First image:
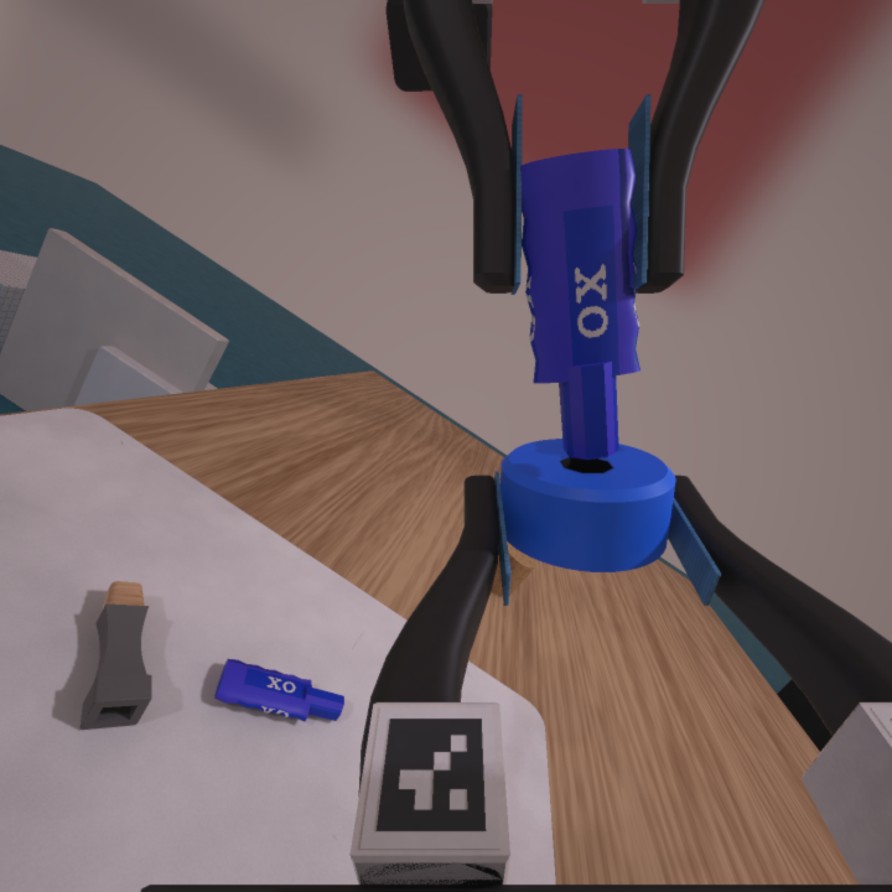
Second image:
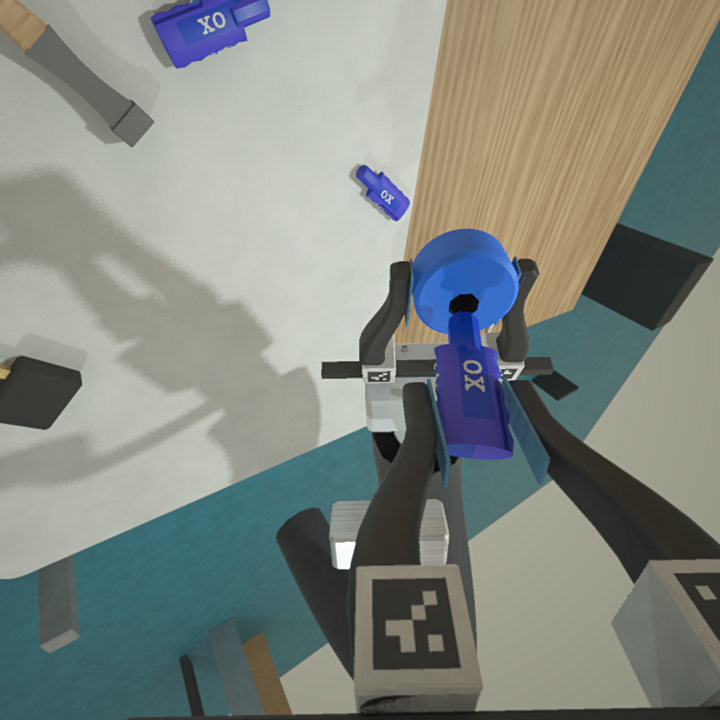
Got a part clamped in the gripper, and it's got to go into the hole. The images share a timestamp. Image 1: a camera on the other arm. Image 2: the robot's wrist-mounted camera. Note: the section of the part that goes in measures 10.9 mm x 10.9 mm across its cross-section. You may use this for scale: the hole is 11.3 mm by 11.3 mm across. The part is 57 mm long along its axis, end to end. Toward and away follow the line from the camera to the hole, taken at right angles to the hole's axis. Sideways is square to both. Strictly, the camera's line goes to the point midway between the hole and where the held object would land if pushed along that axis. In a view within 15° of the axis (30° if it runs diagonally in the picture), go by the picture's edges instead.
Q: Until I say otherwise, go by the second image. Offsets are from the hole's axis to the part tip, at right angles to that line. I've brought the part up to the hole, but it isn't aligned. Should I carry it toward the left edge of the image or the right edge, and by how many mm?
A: The right edge, 2 mm
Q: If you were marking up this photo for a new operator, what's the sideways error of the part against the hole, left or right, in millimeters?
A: Left, 2 mm
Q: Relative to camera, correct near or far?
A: Near
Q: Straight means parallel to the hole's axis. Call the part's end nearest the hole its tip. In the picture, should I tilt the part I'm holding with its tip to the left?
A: Yes
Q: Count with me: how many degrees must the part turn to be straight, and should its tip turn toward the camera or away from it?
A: 4.0 degrees, toward the camera.
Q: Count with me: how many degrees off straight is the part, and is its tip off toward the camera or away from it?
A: 4.0 degrees, away from the camera.
